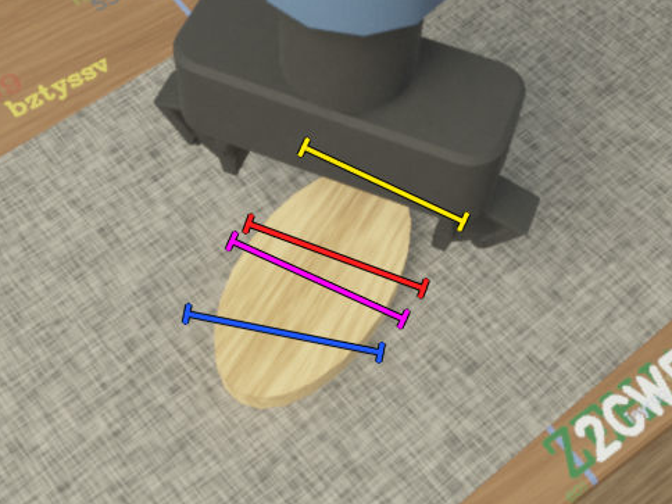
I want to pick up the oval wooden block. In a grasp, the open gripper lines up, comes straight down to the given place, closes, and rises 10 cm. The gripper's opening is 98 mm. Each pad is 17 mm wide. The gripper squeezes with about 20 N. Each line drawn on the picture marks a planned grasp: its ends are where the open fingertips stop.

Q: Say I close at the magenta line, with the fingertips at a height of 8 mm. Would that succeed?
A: Yes
